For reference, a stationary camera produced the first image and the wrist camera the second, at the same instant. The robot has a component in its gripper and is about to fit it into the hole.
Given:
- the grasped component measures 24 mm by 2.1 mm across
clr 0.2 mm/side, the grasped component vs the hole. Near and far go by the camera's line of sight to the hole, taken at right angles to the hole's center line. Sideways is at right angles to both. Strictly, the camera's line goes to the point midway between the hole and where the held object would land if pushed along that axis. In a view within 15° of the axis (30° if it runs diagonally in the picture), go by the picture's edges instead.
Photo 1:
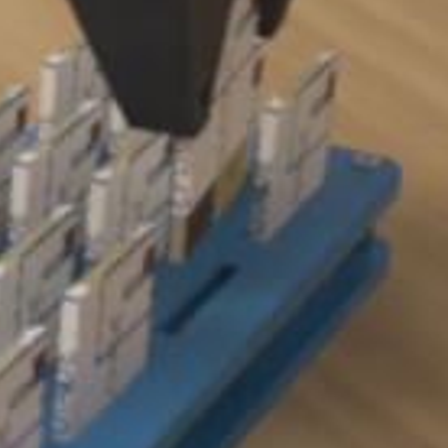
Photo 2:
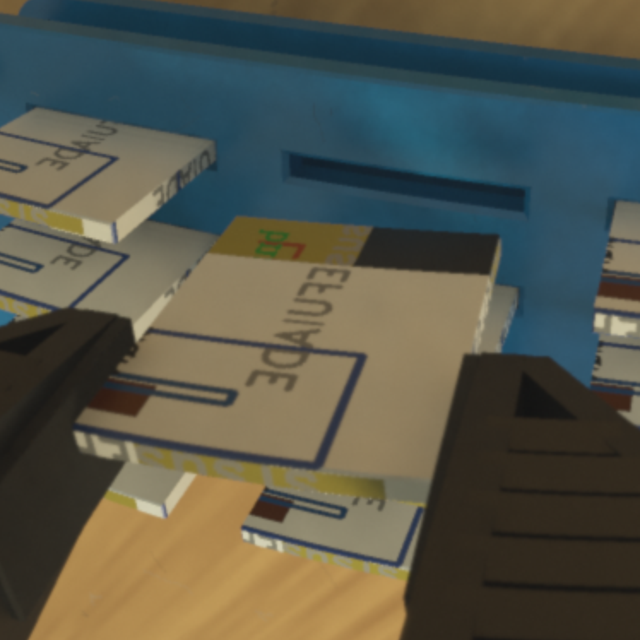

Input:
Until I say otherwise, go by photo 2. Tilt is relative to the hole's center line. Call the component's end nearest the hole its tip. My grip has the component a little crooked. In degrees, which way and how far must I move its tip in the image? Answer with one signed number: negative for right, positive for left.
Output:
-4°

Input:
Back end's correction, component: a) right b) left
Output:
b

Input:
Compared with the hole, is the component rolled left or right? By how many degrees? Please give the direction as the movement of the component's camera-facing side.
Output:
3° left

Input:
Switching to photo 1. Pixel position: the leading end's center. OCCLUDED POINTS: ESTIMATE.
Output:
(207, 221)

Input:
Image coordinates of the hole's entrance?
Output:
(199, 295)

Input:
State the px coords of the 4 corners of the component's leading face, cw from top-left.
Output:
(228, 179), (243, 182), (184, 265), (169, 262)

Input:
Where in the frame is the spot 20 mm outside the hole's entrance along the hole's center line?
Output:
(213, 158)

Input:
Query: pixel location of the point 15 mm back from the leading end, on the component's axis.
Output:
(214, 119)

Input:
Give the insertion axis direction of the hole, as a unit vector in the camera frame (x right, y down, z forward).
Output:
[0.01, 0.82, 0.57]

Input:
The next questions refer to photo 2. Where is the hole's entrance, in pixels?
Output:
(401, 185)

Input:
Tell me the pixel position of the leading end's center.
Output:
(365, 235)

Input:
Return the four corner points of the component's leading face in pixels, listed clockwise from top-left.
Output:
(237, 215), (500, 233), (500, 254), (240, 235)

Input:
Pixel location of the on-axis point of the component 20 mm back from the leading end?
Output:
(299, 363)

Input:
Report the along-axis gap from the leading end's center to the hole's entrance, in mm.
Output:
10.9

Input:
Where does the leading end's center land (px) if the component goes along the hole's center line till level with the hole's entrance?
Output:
(401, 185)

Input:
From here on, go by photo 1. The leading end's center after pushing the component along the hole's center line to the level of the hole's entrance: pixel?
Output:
(199, 295)
